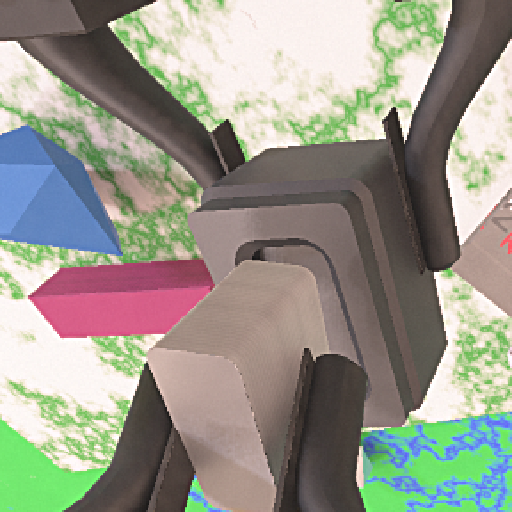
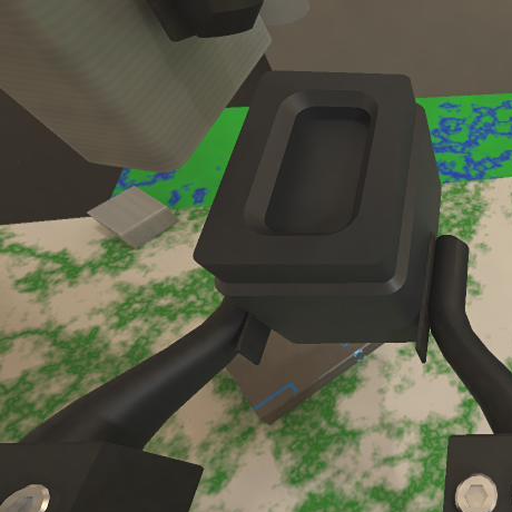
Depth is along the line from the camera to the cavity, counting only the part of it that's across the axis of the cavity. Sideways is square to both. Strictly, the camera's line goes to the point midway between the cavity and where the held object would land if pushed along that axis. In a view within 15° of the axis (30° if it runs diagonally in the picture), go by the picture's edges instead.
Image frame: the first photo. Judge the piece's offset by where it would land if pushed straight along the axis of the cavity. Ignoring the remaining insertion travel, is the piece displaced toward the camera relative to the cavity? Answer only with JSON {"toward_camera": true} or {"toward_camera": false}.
{"toward_camera": true}
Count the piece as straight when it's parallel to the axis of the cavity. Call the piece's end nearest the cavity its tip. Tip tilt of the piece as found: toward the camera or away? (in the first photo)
As found, the tip is tilted 2° toward the camera.
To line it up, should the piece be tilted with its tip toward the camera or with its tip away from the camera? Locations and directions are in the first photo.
Tilt it 2° with its tip away from the camera.
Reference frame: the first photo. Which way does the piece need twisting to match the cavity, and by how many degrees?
Counterclockwise, 9°
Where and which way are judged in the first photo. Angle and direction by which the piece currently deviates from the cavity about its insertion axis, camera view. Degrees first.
9° clockwise
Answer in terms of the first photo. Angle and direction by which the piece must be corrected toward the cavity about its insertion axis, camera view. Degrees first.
9° counterclockwise
